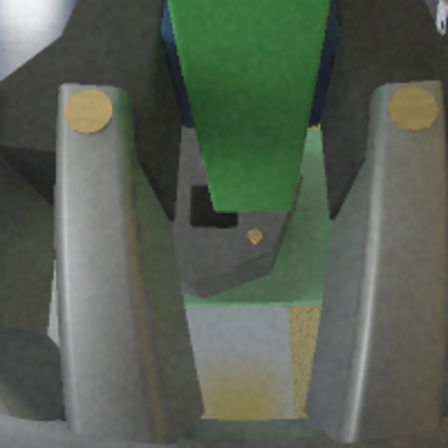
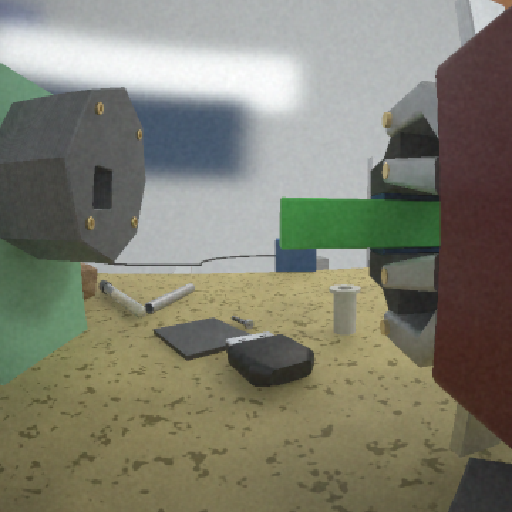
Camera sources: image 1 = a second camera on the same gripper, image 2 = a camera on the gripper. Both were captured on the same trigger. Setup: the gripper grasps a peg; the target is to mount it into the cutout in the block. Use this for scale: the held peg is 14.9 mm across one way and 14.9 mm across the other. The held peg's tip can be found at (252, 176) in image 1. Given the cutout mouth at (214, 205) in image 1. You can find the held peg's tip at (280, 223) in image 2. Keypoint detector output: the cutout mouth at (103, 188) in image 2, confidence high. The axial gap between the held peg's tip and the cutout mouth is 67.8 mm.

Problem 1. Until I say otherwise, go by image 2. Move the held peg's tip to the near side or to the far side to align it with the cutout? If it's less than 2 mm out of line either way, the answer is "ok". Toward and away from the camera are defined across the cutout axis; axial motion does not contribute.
Far side
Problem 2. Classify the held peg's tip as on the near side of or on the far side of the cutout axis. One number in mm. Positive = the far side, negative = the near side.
-15
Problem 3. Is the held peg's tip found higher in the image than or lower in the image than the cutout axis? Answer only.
Lower
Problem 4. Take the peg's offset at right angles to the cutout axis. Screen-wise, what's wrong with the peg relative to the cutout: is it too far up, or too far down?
It's too far down on the screen.
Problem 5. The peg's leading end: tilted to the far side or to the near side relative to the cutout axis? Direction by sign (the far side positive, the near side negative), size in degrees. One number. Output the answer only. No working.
0
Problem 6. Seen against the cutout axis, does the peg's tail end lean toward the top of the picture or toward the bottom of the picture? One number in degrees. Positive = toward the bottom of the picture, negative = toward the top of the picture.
0
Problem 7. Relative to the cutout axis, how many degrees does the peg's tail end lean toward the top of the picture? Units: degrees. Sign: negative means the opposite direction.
0
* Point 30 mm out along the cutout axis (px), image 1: (207, 174)
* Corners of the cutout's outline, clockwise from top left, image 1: (192, 184), (238, 184), (239, 227), (190, 227)
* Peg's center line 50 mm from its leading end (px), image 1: (249, 25)
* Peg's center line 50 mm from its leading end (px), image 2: (429, 224)
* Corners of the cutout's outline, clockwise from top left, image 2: (95, 165), (113, 171), (111, 209), (93, 208)
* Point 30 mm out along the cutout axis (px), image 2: (175, 187)
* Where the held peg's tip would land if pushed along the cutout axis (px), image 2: (83, 221)
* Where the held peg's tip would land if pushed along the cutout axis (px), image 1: (253, 247)
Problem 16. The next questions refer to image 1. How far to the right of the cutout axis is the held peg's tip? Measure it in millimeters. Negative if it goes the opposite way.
12
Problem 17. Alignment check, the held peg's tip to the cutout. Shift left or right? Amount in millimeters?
Left, 12 mm
